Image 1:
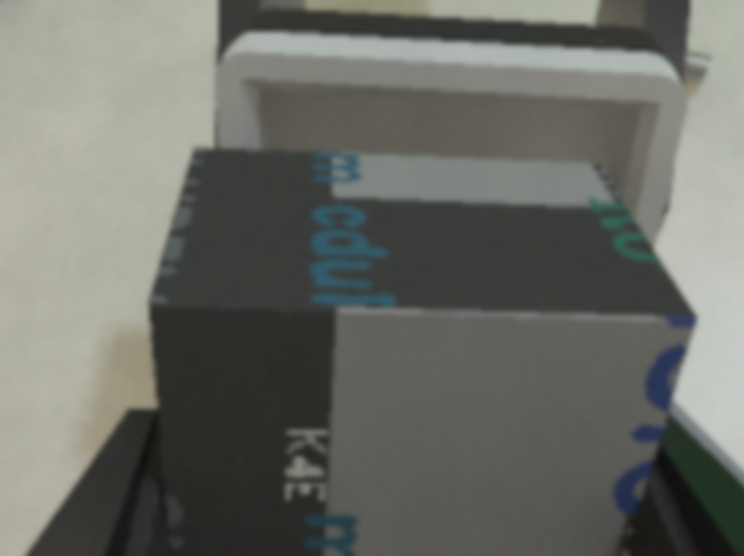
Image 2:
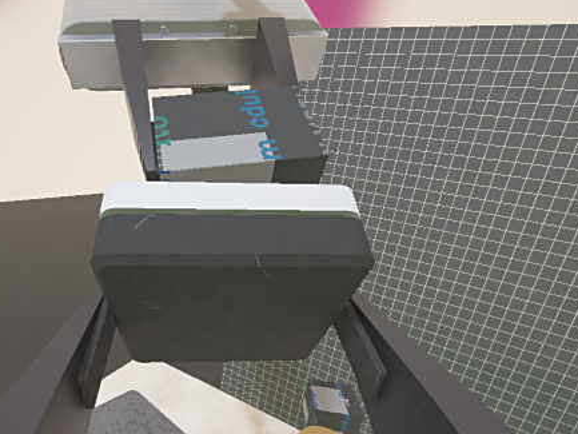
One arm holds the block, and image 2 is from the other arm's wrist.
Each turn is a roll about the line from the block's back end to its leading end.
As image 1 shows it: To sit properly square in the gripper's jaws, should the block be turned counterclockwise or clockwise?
Counterclockwise
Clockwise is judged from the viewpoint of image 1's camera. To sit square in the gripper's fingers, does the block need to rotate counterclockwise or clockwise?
Counterclockwise
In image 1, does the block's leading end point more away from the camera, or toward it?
Away
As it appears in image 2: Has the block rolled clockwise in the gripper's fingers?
No
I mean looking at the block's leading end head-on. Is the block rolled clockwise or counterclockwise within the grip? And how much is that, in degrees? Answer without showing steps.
2 deg counterclockwise
